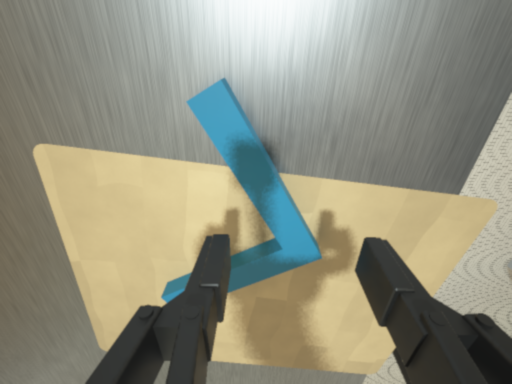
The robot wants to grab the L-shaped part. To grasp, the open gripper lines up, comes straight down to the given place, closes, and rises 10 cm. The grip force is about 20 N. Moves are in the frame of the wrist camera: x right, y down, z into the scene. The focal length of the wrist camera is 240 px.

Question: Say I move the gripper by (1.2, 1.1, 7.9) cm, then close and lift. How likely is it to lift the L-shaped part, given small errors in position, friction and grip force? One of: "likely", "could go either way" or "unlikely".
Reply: could go either way

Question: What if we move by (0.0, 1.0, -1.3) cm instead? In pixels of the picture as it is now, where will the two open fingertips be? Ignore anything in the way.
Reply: (227, 282) and (371, 285)

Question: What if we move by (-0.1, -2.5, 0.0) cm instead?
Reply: (228, 201) and (356, 203)

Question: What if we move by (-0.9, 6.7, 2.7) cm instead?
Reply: (220, 349) and (324, 352)

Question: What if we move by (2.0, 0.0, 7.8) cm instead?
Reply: (265, 228) and (343, 229)
